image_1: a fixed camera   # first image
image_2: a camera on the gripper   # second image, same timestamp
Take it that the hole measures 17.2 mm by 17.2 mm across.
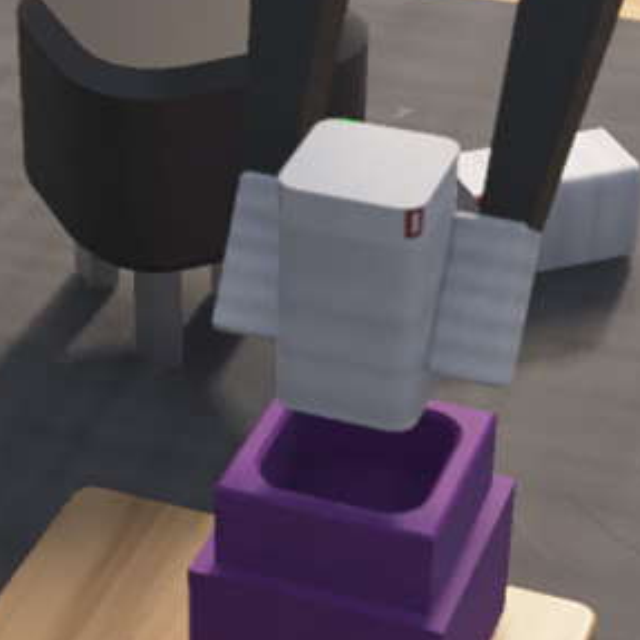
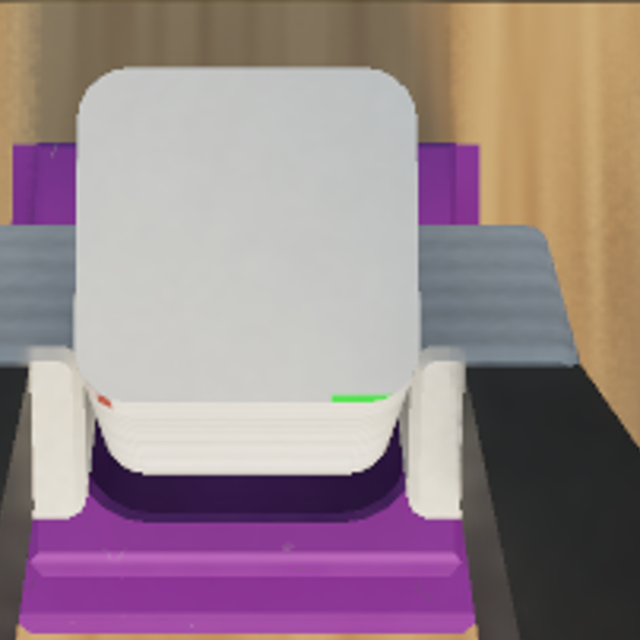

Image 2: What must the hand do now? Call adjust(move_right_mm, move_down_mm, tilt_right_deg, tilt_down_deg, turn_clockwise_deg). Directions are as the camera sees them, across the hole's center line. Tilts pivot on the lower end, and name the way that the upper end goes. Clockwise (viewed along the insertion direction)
adjust(-0.1, -0.5, 0, 0, 0)

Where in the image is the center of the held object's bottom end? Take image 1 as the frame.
(362, 380)

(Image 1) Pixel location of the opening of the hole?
(358, 448)

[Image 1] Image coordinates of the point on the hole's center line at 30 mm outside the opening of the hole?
(368, 184)

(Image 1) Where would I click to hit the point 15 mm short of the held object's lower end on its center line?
(366, 249)

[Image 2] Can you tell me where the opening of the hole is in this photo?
(245, 347)

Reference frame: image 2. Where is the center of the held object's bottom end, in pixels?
(247, 332)

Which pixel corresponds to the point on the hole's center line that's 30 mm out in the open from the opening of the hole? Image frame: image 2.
(244, 232)

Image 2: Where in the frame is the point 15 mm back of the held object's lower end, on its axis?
(247, 275)

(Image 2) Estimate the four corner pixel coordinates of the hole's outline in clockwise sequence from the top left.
(83, 187), (408, 187), (412, 511), (79, 511)

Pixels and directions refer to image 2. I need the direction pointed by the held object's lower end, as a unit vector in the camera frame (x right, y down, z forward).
[0.00, 0.20, 0.98]

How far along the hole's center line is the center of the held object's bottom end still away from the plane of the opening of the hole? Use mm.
8 mm

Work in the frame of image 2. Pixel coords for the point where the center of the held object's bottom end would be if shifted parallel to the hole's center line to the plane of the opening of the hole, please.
(247, 356)

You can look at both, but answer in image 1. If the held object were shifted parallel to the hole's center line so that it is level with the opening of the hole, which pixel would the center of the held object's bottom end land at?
(359, 445)

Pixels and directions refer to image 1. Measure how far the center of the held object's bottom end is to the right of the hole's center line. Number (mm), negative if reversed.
0
